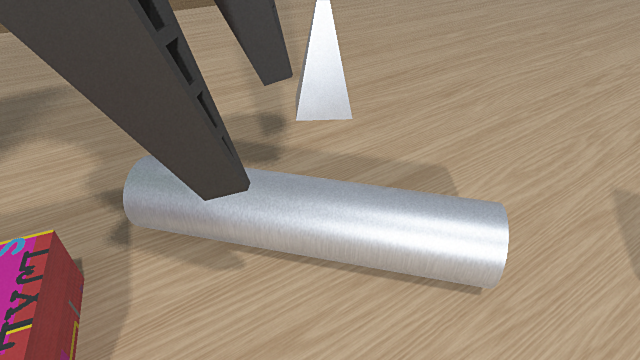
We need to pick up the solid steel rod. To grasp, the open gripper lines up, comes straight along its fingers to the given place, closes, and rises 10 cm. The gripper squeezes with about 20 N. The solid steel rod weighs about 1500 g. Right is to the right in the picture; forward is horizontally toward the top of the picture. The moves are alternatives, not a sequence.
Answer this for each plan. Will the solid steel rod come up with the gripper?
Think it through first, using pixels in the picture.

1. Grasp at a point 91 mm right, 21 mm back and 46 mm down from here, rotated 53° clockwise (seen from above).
Open fingertips: [397, 280] and [529, 203]
Their height above the table: 23 mm
Way in: clear.
The fingers overlap it by 19 mm from their tips.
They meet a corner or a slope.
That's too steep for friction to hold.
Answer: No.

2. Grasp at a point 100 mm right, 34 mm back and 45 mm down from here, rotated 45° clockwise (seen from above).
Open fingertips: [439, 321] and [549, 214]
Their height above the table: 24 mm
Way in: clear.
The fingers overlap it by 18 mm from their tips.
They meet a corner or a slope.
That's too steep for friction to hold.
Answer: No.
